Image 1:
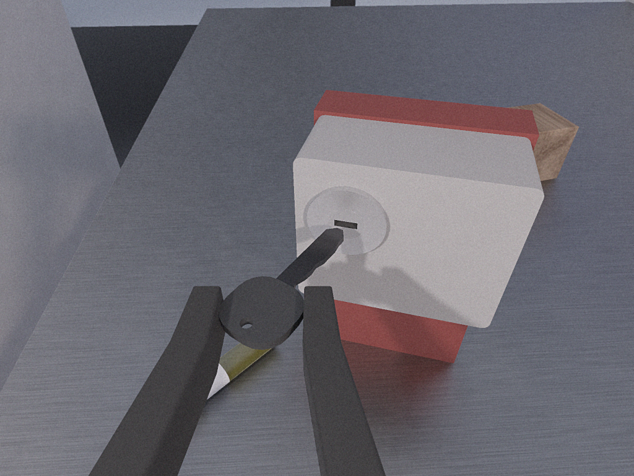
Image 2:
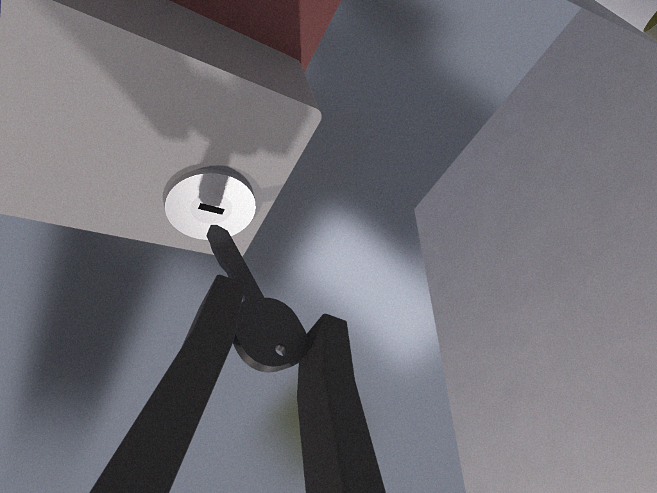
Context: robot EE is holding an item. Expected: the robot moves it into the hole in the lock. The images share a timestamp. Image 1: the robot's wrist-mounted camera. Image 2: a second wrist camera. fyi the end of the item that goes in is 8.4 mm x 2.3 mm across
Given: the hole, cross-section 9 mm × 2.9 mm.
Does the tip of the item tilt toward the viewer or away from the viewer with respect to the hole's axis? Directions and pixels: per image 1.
toward
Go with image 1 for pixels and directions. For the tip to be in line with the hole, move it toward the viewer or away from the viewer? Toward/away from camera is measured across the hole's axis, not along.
away
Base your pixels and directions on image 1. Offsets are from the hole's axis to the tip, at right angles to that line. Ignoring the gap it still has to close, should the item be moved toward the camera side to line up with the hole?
No
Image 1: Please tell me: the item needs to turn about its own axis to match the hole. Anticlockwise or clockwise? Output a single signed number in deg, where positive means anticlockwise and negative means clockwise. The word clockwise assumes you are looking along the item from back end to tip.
0
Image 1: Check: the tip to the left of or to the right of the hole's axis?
left
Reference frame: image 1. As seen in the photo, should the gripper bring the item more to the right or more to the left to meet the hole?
It should bring it more to the right.
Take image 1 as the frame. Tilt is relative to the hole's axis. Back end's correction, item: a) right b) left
a
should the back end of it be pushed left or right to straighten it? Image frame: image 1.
right
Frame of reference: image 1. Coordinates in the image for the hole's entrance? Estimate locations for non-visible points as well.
[345, 224]
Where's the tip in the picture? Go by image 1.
[340, 231]
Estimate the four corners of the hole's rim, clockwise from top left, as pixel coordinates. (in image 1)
[334, 219], [357, 223], [357, 229], [334, 225]
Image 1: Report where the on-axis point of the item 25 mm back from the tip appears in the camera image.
[300, 271]
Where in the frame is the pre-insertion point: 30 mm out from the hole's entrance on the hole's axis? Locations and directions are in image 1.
[327, 279]
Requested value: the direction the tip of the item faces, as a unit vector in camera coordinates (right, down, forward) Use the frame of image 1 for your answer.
[0.56, -0.55, 0.62]
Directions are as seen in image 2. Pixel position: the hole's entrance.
[211, 208]
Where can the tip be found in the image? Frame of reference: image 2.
[212, 227]
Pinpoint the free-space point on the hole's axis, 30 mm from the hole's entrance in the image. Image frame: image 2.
[215, 272]
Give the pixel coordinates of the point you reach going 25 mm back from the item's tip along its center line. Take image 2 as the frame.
[241, 282]
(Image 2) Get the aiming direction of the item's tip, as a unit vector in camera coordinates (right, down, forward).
[-0.50, -0.73, 0.46]
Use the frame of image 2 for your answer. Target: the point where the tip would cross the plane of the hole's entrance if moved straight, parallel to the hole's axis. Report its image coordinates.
[211, 213]
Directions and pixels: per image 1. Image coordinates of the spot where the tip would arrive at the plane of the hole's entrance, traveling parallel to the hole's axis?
[343, 219]
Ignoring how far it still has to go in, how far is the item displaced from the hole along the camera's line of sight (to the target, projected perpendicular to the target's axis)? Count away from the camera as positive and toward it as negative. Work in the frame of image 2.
+2.3 mm
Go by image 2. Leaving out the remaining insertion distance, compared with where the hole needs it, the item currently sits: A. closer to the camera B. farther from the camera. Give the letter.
B
